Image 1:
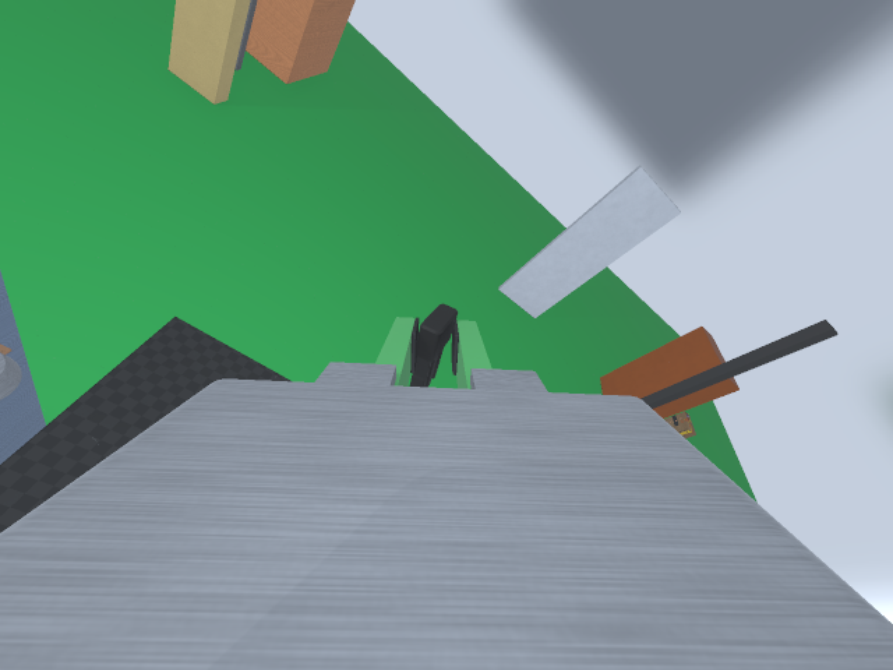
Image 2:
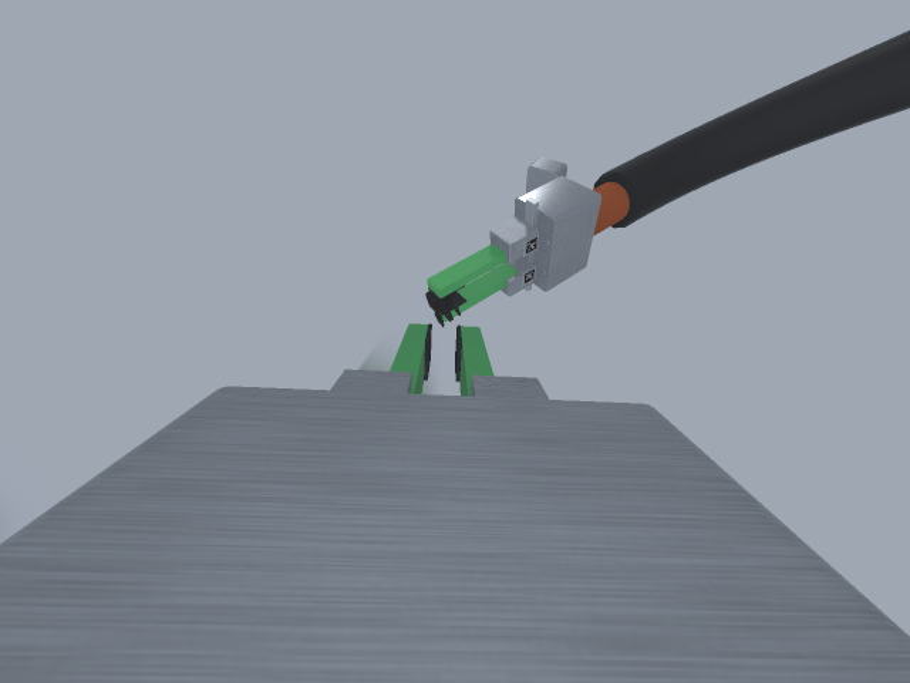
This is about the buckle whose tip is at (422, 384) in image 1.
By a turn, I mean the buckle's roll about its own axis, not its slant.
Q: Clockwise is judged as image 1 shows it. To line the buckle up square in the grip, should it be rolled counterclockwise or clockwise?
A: Counterclockwise

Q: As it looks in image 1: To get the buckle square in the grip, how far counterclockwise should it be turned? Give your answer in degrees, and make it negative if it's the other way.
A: +23

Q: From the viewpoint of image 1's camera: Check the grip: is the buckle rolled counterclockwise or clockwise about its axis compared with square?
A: Clockwise

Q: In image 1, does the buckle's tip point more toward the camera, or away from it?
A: Away
